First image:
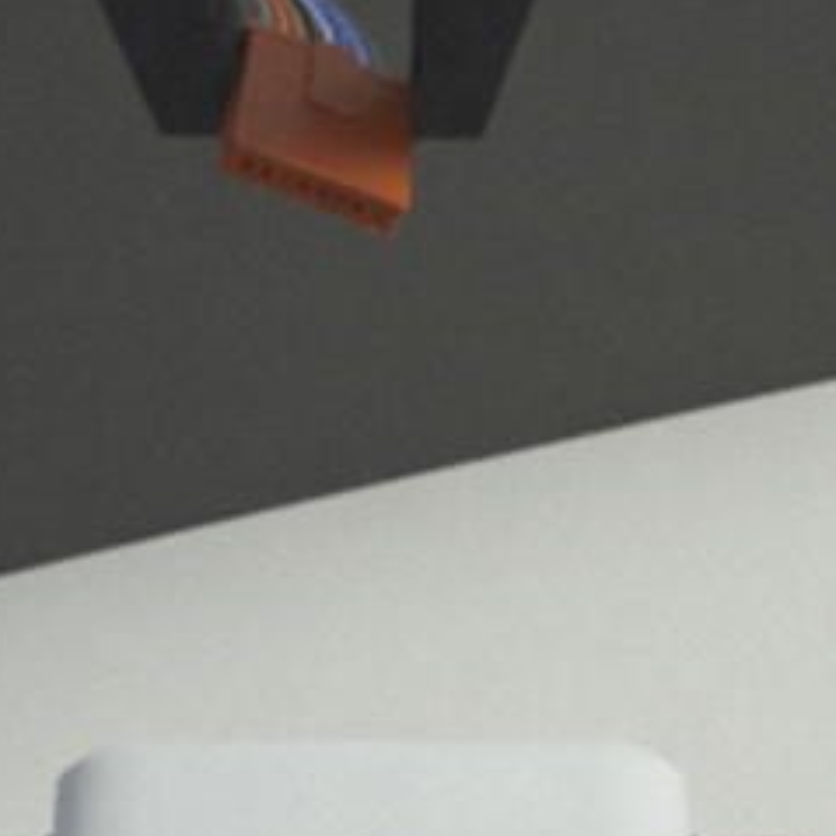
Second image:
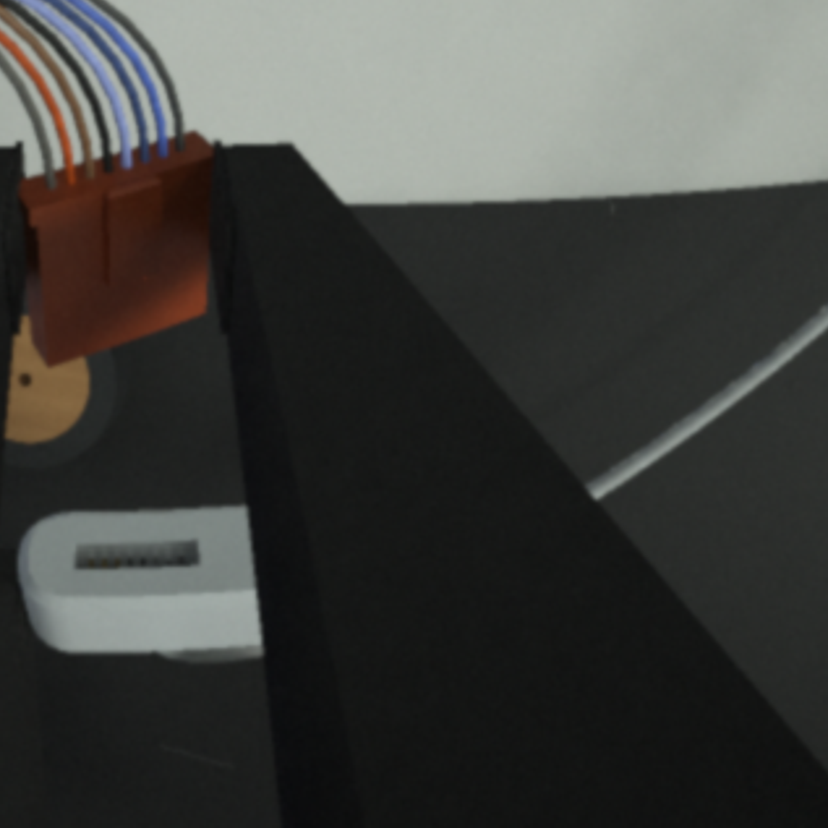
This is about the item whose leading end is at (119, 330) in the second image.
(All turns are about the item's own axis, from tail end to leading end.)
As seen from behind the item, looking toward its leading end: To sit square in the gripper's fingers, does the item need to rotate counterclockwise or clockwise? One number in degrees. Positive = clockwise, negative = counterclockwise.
27

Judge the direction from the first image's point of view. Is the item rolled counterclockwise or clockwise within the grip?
Clockwise

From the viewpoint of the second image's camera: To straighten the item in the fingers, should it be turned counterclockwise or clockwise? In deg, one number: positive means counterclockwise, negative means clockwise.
-27

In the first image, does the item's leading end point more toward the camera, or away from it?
Toward
